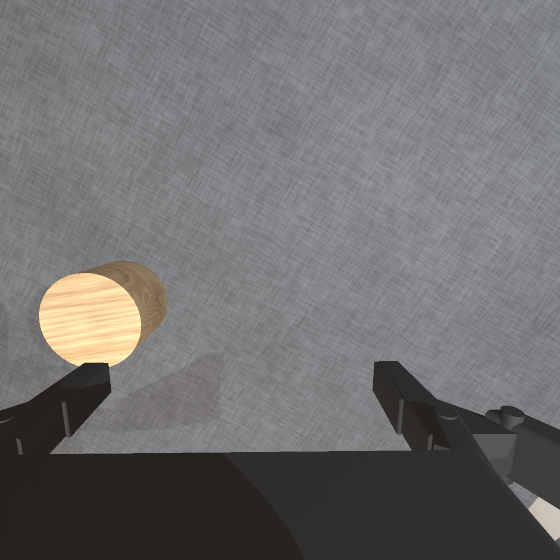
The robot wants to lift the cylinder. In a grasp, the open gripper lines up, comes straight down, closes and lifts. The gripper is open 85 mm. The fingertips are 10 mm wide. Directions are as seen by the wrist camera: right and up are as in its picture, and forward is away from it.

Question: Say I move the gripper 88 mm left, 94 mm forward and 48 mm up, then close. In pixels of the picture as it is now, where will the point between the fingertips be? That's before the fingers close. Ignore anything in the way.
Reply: (116, 251)

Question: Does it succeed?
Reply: No

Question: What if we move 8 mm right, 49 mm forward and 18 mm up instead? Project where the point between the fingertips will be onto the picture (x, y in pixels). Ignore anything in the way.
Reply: (272, 307)

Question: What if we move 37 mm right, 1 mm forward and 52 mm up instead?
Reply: (355, 217)

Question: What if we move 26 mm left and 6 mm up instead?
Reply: (163, 357)

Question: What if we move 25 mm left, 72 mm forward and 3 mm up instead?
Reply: (210, 332)

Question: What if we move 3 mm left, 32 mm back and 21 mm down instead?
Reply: (215, 507)

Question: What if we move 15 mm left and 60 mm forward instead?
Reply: (226, 342)

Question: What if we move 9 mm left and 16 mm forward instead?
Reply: (224, 364)

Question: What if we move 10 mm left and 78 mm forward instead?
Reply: (241, 335)
